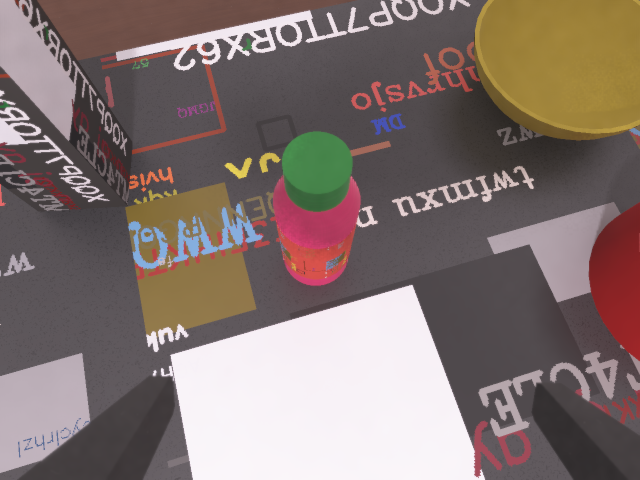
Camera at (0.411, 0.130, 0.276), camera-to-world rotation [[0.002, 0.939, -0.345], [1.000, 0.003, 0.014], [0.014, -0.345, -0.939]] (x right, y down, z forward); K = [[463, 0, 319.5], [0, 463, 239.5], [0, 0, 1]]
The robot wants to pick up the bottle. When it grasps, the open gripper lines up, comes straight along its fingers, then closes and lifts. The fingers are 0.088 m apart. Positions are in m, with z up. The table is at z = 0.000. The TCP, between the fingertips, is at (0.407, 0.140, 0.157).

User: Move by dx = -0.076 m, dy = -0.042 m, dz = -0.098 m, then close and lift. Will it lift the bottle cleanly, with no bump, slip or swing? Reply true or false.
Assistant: false

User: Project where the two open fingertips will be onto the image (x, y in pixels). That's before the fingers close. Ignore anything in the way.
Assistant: (161, 239) and (338, 242)
